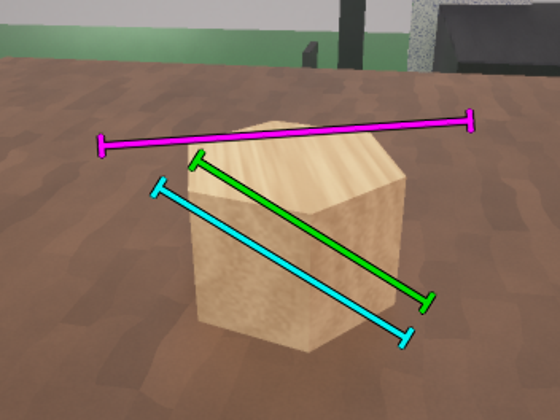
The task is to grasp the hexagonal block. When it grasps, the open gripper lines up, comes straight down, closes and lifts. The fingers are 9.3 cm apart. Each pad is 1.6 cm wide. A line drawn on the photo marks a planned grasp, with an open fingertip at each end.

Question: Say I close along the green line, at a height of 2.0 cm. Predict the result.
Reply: It's held firmly, and lifts cleanly.
